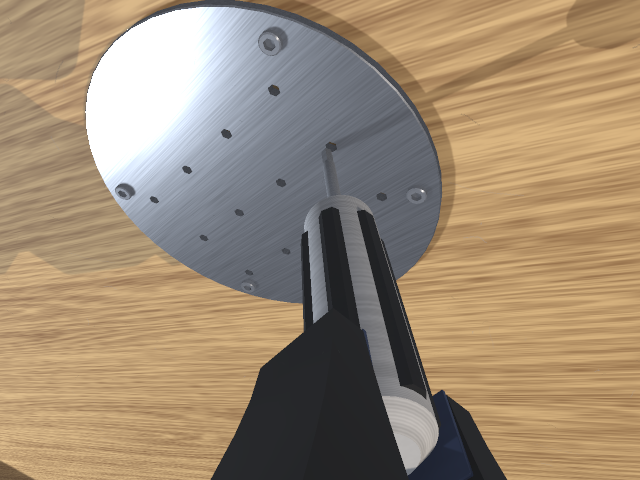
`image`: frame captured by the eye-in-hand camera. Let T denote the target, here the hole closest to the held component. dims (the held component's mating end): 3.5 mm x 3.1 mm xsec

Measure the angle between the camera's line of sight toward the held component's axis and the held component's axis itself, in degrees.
21

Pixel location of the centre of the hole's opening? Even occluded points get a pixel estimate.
(331, 146)

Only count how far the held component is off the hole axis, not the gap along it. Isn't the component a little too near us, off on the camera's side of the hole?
No

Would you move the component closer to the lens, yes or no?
Yes

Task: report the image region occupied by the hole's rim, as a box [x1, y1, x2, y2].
[325, 141, 336, 151]

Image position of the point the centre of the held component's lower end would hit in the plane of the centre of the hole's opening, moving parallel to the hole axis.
(328, 149)

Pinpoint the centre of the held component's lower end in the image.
(326, 153)

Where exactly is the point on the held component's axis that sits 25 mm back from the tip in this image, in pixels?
(332, 185)

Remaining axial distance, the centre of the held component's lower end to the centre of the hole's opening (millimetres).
2 mm

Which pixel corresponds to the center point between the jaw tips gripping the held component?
(369, 387)

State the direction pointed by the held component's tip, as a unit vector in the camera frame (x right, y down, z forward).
[-0.06, -0.52, 0.85]

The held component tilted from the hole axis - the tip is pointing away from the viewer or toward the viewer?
Away

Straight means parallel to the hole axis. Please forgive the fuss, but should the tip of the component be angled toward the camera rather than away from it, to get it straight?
Yes

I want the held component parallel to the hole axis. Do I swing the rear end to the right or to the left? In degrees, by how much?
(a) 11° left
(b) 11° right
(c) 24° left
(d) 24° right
a
